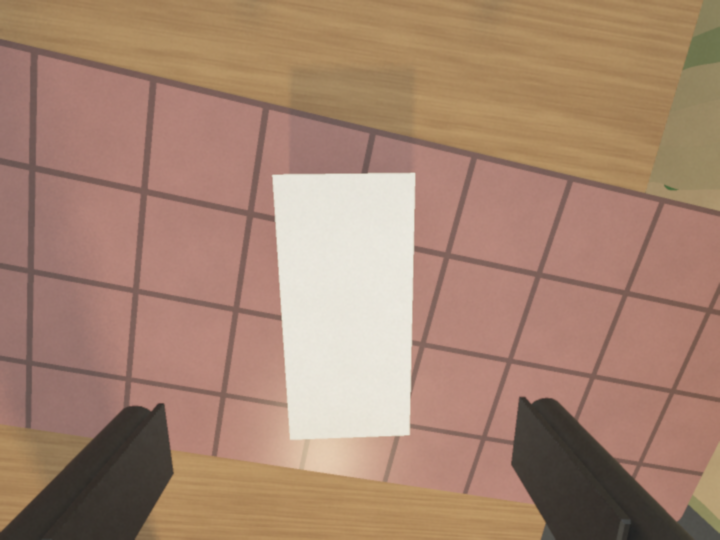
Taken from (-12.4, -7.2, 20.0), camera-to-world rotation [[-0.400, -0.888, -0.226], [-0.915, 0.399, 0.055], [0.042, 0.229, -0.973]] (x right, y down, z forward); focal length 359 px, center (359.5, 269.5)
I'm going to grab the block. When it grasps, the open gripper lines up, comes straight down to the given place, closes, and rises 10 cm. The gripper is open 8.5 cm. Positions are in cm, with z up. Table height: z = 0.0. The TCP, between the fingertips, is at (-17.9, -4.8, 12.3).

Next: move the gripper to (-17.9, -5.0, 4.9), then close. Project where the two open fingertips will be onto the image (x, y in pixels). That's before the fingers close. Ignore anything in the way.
(253, 323) and (442, 321)

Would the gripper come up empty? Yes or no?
Yes

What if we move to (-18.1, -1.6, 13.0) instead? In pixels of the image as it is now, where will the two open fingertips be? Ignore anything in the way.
(40, 517) and (406, 505)

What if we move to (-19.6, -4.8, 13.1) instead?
(192, 516) and (549, 505)

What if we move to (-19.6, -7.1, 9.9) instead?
(300, 401) and (562, 396)

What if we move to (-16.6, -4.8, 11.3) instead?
(163, 372) and (482, 367)
